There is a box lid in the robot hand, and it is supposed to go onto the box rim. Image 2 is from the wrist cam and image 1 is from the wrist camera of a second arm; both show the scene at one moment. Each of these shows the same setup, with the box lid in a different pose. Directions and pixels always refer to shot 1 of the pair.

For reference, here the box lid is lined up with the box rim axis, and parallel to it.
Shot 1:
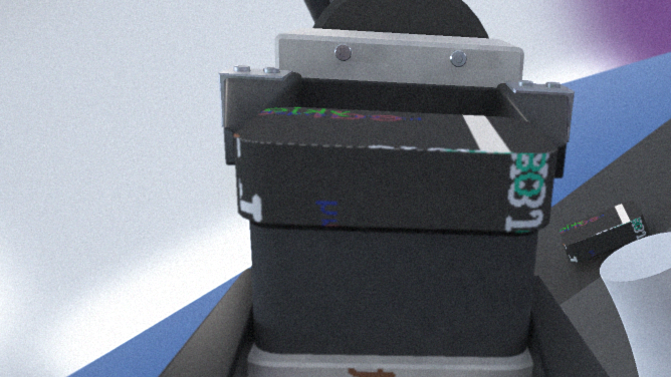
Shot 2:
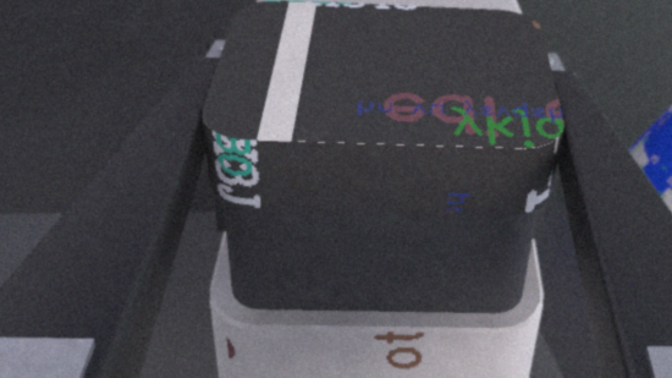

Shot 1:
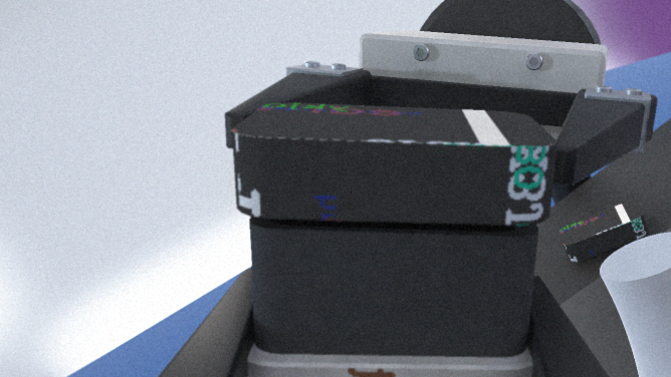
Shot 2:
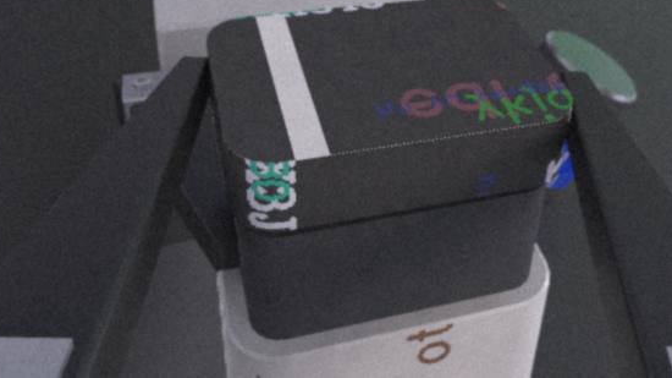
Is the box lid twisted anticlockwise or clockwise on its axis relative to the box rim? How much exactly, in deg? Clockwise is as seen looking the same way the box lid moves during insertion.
0.0 degrees
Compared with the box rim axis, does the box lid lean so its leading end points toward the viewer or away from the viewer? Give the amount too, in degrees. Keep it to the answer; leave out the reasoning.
0.0 degrees
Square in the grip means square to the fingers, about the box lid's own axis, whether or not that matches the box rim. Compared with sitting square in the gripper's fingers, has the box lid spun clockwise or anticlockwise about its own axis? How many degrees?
anticlockwise, 16.5 degrees
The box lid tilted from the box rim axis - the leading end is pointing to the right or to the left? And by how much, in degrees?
right, 0.4 degrees
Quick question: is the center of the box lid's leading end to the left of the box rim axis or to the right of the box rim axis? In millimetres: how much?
left, 0.1 mm
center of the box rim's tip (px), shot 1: [397, 204]
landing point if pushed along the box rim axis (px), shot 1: [396, 204]

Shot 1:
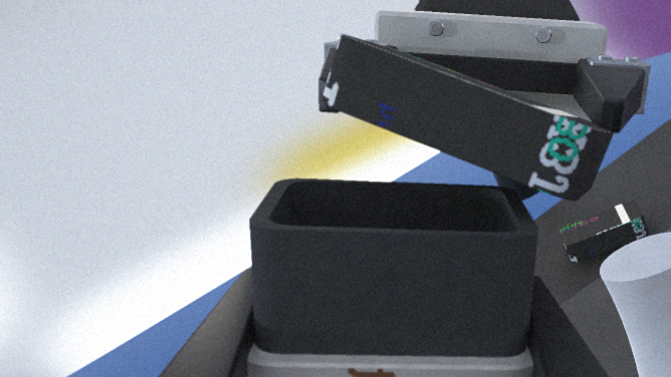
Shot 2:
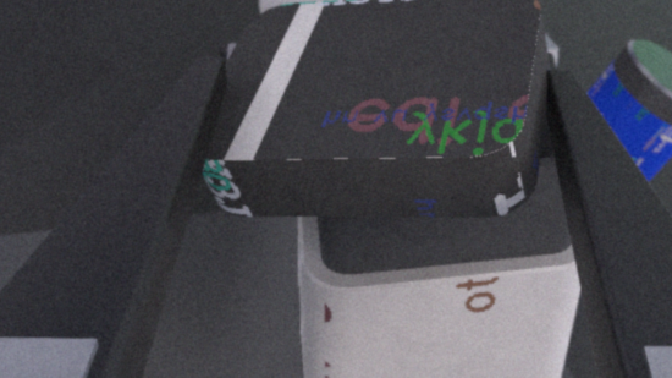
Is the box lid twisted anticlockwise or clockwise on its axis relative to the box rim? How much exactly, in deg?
clockwise, 21.6 degrees
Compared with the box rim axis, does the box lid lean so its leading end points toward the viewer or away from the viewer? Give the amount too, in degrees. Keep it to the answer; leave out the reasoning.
toward, 3.2 degrees
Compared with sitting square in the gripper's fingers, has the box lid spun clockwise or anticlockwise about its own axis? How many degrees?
clockwise, 11.8 degrees
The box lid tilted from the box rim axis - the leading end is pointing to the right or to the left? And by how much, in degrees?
left, 16.2 degrees
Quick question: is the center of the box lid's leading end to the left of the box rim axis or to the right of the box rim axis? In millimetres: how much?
right, 13.5 mm
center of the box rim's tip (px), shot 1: [397, 204]
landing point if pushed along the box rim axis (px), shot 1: [461, 187]

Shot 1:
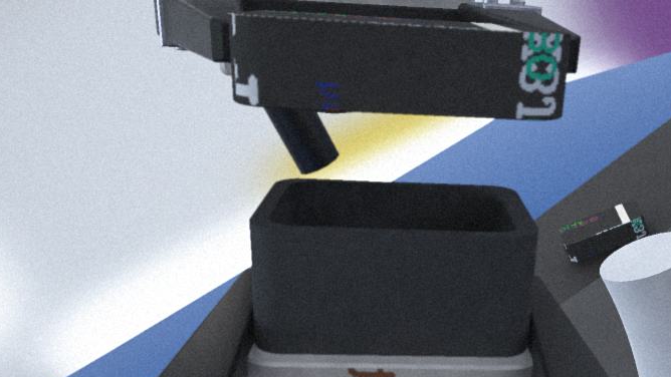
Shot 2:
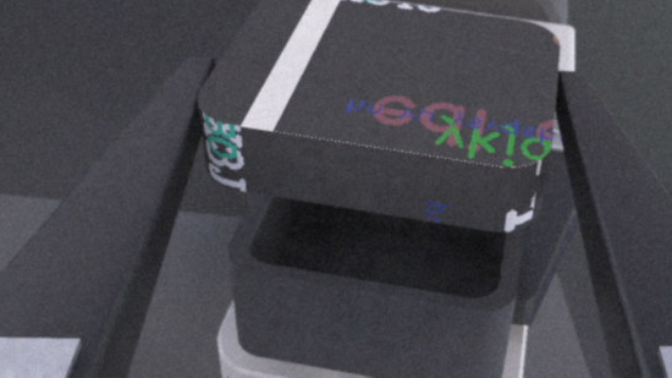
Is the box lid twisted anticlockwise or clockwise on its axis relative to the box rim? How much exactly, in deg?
0.0 degrees
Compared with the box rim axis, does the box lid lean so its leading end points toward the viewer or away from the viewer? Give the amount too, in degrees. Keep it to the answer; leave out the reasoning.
0.0 degrees
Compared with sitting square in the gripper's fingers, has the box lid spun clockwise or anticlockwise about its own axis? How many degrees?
clockwise, 10.9 degrees
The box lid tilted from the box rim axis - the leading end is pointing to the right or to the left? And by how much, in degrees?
left, 0.1 degrees
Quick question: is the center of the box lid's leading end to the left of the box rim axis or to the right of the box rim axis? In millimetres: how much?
right, 0.2 mm
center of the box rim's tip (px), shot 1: [397, 204]
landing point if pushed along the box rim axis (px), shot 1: [398, 204]
